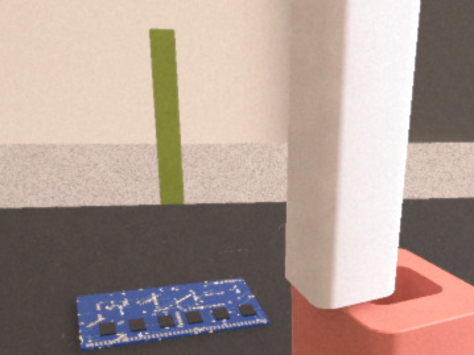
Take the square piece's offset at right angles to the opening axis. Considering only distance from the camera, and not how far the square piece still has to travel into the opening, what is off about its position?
It is too close to the camera
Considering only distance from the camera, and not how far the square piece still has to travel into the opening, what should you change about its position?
Move it farther from the camera
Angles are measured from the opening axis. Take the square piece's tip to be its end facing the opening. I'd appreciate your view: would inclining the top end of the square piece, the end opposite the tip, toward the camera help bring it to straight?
No
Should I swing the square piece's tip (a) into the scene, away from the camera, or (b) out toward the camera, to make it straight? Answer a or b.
b
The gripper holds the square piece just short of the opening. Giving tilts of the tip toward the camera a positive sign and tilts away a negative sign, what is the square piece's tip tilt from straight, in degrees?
-6°
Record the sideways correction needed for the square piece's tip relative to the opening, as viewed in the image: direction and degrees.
Right, 2°
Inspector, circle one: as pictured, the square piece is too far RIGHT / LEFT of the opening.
Left
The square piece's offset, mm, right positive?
-18 mm
